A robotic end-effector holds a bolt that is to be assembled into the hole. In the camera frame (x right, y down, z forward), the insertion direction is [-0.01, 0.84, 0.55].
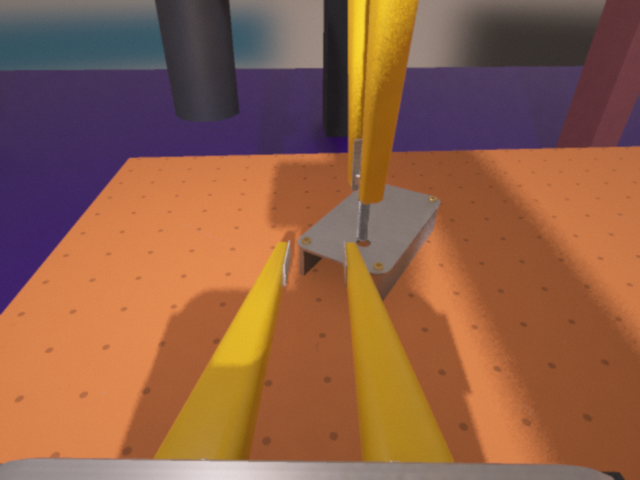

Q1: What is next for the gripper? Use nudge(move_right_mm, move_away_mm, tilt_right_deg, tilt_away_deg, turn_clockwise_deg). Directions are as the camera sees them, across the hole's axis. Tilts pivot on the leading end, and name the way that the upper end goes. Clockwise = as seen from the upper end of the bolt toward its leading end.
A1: nudge(1.1, 2.4, 0, -1, 0)

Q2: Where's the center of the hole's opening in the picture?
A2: (363, 242)

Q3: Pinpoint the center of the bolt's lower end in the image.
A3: (361, 237)

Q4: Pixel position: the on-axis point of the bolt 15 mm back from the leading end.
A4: (363, 211)

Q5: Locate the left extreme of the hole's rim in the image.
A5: (356, 242)

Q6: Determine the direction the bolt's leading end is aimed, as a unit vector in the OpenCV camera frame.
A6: [0.00, 0.85, 0.53]

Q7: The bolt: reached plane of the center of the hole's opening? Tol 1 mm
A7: no

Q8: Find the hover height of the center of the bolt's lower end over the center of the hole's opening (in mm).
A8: 4.4 mm

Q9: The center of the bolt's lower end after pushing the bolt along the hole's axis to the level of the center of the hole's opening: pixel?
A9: (361, 245)
